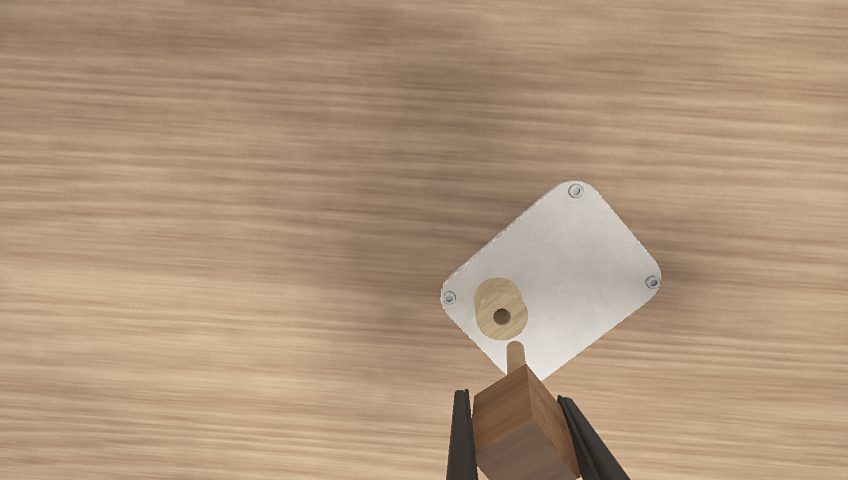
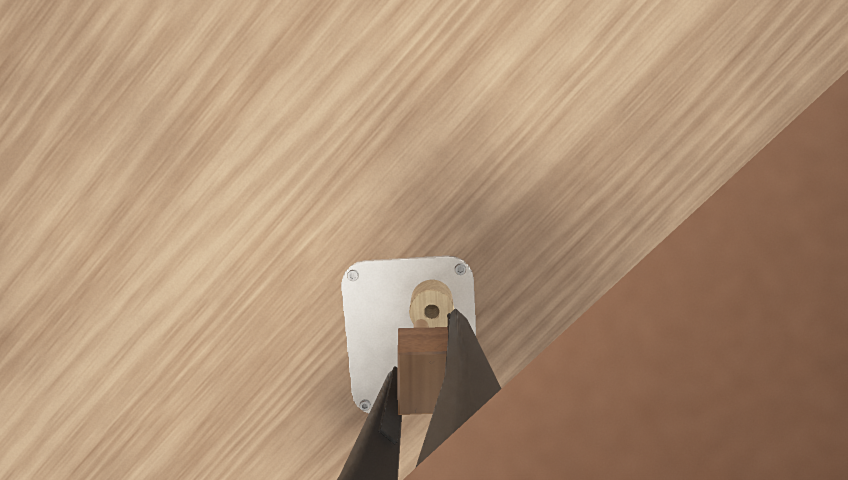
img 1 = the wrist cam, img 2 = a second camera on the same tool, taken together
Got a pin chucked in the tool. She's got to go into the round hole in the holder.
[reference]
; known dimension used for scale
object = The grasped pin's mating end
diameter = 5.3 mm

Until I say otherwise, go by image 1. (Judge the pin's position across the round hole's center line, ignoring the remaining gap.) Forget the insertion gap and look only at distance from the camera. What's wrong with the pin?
Too far from the camera.
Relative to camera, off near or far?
Far
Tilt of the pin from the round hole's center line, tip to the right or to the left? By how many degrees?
Right, 5.9 degrees
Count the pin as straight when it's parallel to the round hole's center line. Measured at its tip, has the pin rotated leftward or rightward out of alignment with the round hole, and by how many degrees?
Rightward, 5.9°
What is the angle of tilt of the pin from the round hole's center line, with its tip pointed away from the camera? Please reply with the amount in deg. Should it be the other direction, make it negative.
+2.1
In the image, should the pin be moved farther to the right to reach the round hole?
No
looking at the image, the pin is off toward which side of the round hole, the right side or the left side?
the right side
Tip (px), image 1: (515, 348)
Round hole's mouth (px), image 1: (502, 317)
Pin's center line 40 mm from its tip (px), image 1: (521, 442)
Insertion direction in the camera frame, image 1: [0.03, -0.25, 0.97]
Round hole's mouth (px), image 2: (431, 311)
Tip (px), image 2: (421, 326)
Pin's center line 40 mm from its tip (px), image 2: (428, 372)
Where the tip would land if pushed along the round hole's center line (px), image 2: (422, 311)
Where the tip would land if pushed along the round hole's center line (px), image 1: (508, 325)
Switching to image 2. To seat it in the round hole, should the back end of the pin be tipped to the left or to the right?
left
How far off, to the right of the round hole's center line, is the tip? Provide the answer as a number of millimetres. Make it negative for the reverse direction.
-4
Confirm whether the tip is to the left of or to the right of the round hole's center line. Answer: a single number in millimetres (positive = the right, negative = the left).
-4
